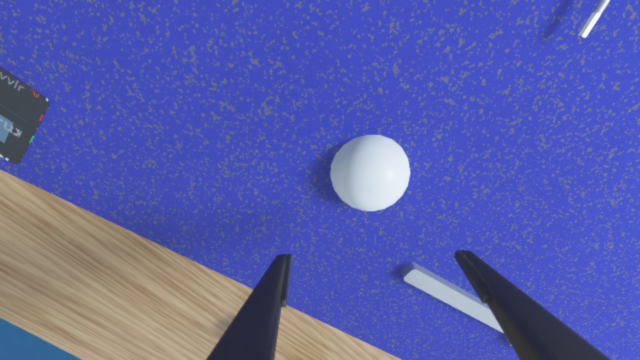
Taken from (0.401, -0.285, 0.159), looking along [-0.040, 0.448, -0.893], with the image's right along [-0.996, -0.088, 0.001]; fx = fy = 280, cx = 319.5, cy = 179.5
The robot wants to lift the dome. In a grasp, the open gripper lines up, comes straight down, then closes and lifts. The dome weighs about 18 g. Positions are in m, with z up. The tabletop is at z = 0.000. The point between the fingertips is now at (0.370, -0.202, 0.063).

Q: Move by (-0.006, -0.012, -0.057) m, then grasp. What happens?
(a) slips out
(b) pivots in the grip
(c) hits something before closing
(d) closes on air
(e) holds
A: e

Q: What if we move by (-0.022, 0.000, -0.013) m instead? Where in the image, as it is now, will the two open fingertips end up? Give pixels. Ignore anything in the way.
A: (339, 241) and (486, 238)

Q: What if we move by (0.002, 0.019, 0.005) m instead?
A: (284, 295) and (442, 292)

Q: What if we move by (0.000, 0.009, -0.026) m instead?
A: (295, 235) and (428, 232)

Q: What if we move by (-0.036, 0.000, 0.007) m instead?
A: (373, 272) and (542, 269)

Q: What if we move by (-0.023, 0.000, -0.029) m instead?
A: (339, 222) and (473, 219)

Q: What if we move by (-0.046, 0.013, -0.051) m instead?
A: (370, 222) and (484, 219)

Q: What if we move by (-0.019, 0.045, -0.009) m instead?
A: (324, 310) and (456, 308)
